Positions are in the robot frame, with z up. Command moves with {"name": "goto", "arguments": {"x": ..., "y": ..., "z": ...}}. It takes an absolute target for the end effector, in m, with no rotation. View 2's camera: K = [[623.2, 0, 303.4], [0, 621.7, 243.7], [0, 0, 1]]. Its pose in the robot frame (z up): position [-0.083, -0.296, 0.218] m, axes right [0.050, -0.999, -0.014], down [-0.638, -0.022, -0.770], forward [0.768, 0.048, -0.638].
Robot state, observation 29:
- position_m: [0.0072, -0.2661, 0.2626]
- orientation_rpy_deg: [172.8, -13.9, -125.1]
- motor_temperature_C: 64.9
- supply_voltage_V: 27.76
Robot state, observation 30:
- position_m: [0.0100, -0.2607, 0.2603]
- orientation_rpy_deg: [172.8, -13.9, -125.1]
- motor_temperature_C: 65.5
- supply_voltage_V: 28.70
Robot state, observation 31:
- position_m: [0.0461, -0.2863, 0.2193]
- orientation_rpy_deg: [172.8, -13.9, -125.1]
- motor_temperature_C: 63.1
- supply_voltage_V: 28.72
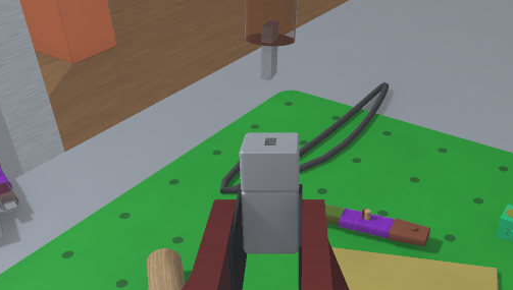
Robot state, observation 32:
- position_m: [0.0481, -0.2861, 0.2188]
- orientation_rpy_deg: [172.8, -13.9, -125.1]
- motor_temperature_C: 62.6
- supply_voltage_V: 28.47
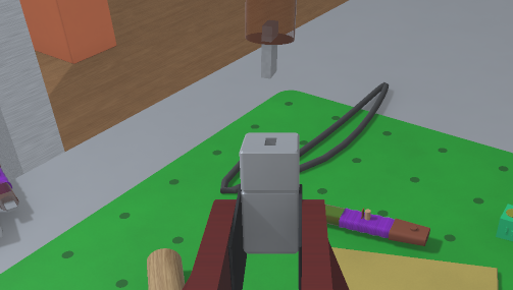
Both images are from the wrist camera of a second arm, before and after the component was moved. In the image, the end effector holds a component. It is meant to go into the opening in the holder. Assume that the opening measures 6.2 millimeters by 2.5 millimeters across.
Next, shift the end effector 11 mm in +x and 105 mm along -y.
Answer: {"name": "goto", "arguments": {"x": 0.0591, "y": -0.3911, "z": 0.2188}}

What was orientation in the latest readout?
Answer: [172.8, -13.9, -125.1]
